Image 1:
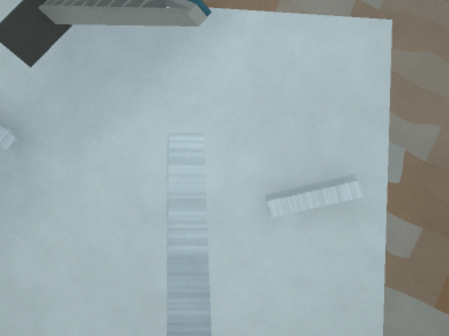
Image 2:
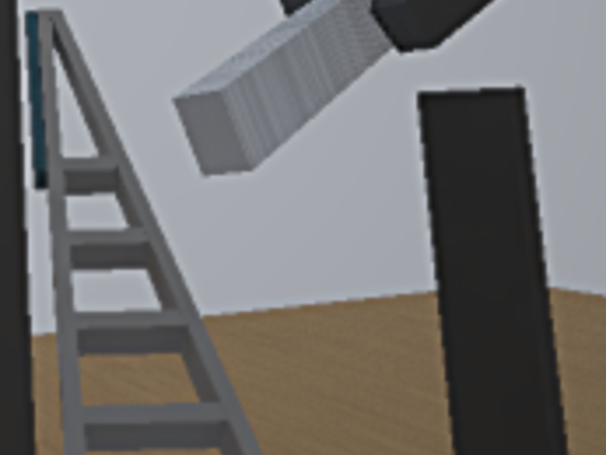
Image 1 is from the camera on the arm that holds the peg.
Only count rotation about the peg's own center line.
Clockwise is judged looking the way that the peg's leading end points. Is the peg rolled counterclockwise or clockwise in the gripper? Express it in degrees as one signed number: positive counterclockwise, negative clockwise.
-3.9
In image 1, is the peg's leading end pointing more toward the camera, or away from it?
Away
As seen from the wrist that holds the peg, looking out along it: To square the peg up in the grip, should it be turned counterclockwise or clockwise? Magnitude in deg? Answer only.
3.9° counterclockwise
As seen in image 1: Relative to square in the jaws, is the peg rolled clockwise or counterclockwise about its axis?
Clockwise
